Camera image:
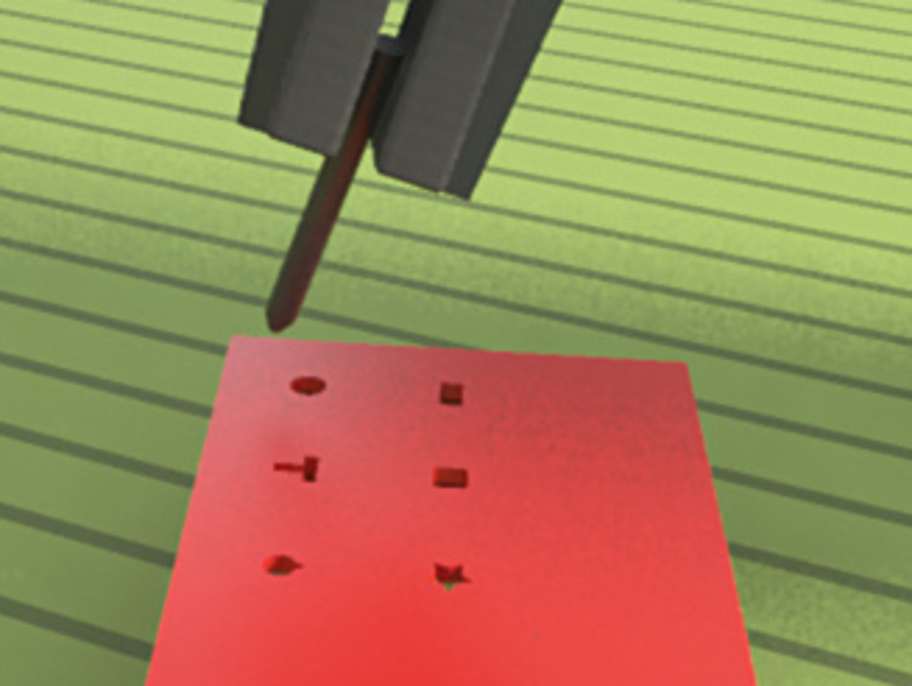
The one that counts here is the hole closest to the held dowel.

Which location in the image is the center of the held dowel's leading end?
[274, 328]

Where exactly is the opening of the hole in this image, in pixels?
[308, 385]

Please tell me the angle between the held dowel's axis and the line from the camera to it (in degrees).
50°

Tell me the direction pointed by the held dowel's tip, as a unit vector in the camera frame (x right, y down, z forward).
[-0.30, 0.76, 0.58]

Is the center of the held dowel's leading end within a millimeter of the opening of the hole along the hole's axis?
no

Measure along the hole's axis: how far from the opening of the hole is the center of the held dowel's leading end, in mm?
7.3 mm

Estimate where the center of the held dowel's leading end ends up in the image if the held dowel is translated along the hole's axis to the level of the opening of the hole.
[274, 378]

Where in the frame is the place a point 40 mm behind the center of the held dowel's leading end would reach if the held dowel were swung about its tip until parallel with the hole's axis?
[278, 23]

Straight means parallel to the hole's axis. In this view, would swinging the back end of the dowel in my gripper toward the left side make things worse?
No

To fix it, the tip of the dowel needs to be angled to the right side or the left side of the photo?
It needs to be angled to the right side.

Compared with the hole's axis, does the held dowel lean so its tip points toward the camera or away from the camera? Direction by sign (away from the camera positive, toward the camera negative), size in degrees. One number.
12

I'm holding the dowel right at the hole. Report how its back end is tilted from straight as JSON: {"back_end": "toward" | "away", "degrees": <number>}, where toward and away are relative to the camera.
{"back_end": "toward", "degrees": 12}

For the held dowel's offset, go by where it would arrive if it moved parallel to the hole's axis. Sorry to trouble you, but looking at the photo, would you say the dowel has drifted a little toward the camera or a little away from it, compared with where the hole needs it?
away

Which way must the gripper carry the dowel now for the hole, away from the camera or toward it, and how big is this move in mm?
Toward the camera, 1.5 mm.

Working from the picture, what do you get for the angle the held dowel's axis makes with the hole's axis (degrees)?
20°
